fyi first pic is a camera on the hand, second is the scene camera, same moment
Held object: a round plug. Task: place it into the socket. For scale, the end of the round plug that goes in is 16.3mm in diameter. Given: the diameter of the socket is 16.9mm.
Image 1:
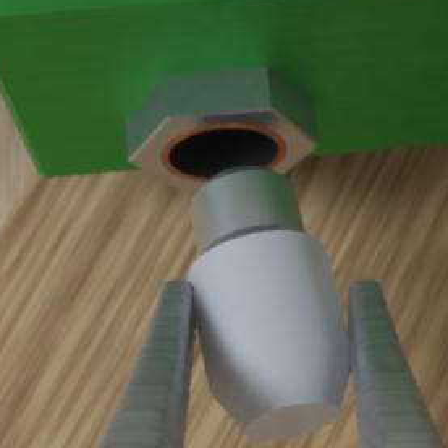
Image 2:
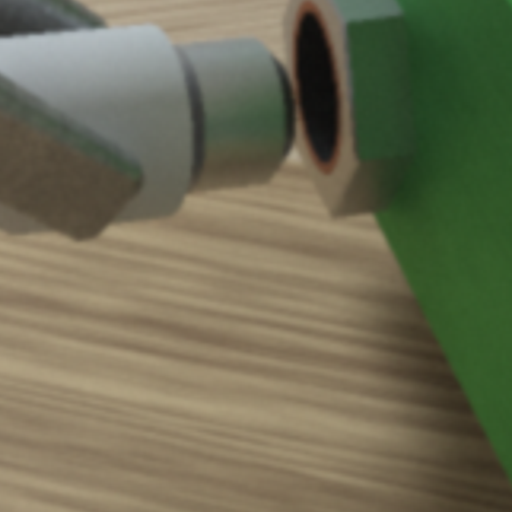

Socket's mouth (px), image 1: (223, 154)
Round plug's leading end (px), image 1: (239, 186)
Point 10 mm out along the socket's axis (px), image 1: (229, 214)
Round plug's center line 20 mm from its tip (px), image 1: (265, 303)
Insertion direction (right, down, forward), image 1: [-0.09, -0.95, 0.29]
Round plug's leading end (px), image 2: (275, 108)
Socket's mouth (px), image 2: (316, 87)
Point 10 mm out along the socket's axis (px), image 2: (229, 99)
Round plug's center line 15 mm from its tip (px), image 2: (148, 122)
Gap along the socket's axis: 5.2 mm
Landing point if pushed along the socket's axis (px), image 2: (321, 102)
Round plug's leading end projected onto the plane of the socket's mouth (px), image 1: (236, 155)
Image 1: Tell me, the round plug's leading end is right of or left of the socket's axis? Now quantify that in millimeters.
1.9 mm right
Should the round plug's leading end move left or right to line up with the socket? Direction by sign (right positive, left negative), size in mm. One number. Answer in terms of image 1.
-1.9
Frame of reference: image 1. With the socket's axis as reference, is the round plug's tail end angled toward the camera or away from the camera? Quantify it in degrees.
6.5° toward
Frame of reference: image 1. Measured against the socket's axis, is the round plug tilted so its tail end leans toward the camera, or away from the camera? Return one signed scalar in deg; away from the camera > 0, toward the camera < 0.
-6.5
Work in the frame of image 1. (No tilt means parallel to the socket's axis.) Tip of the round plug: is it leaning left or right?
Left.
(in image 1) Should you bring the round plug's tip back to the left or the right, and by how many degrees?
The right, 6.5°
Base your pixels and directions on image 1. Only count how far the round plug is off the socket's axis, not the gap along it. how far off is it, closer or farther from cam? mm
farther, 0.7 mm
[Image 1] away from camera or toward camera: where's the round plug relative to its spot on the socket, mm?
away from camera, 0.7 mm
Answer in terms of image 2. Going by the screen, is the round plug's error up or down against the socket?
The error is down on the screen.
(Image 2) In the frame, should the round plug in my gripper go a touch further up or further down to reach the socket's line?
up
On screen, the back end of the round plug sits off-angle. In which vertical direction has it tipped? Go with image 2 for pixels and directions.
Up
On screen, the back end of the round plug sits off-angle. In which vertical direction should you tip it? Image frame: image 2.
Down
